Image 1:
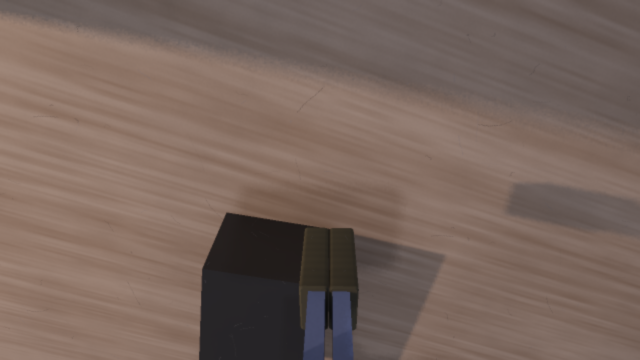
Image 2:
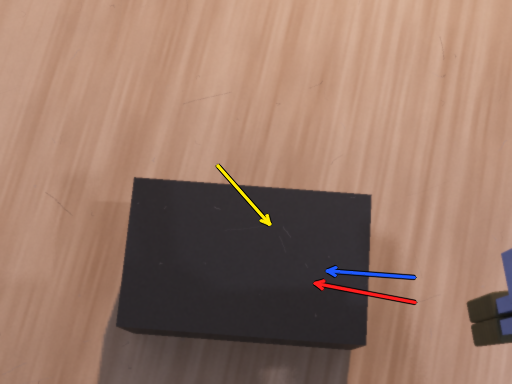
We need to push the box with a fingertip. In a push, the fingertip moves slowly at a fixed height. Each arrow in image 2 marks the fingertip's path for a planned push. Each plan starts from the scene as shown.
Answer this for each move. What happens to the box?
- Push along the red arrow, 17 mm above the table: It slides along with almost no turn.
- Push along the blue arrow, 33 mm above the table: It slides along with almost no turn.
